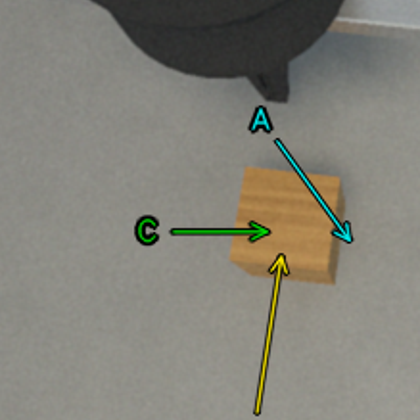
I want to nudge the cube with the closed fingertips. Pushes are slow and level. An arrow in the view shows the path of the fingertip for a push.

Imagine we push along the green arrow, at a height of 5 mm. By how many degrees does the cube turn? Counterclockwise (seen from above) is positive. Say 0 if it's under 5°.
0
